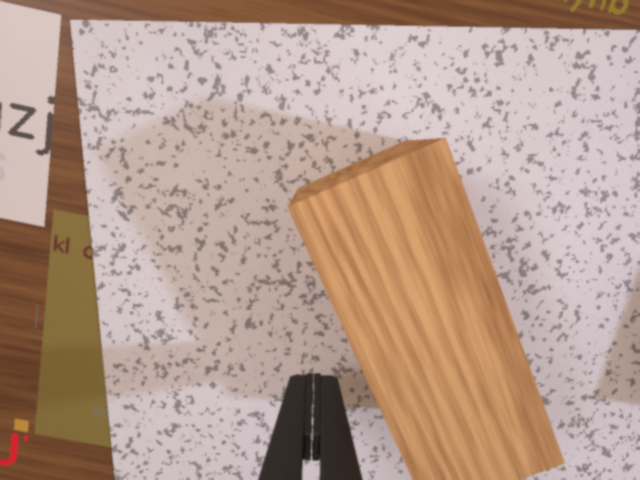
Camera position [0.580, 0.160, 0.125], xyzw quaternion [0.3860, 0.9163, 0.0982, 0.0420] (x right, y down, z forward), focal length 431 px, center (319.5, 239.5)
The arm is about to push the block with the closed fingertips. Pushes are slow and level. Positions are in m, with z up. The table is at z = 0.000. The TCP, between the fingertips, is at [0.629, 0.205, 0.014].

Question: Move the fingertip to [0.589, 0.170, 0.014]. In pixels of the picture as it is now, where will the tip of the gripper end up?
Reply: [324, 201]

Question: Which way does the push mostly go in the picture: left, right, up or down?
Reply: up

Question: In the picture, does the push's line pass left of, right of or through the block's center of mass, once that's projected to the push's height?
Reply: Left of it

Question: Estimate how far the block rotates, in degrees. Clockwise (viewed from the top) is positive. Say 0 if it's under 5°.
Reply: 16
